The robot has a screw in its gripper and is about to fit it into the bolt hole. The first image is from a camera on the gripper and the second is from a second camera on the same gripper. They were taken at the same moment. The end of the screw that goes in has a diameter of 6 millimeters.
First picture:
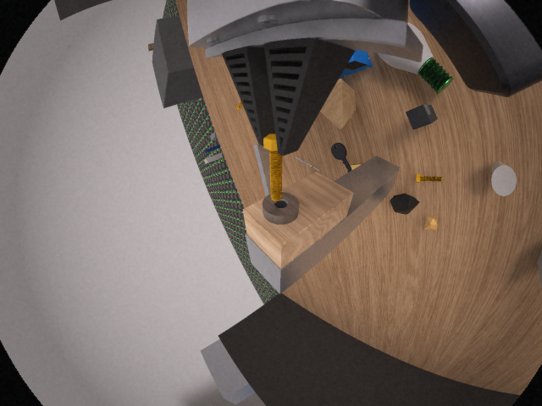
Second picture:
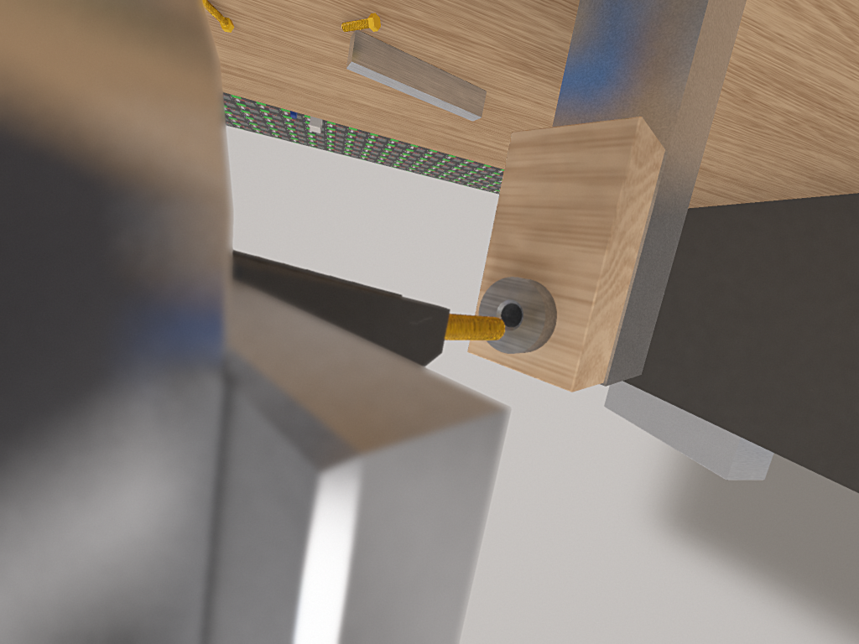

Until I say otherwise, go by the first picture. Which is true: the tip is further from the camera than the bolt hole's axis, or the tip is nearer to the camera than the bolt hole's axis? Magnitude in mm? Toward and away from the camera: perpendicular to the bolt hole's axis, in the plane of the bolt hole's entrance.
nearer, 2.5 mm
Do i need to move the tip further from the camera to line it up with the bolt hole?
yes
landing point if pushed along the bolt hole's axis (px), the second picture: [507, 328]
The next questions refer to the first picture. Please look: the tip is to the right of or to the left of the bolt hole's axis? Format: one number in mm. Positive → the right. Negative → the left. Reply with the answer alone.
-2.4
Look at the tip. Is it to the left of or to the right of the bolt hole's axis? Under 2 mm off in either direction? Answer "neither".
left
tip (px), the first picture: [276, 198]
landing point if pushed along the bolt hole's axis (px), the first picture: [276, 206]
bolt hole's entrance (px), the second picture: [509, 315]
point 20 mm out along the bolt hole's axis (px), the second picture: [461, 313]
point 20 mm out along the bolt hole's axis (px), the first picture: [281, 171]
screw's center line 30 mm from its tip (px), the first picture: [276, 142]
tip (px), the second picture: [495, 328]
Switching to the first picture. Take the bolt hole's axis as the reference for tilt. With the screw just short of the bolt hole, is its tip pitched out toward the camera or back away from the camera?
Out toward the camera
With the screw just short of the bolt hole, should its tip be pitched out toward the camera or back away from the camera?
Back away from the camera
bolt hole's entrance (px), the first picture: [280, 203]
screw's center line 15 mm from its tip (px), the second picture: [457, 327]
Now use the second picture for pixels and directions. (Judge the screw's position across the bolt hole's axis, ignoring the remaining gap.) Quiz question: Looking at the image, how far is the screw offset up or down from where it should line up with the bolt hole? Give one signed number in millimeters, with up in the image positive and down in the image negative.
-3.5 mm
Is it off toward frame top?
No
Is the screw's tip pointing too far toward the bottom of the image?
Yes
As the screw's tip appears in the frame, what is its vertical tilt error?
Tip tilted down
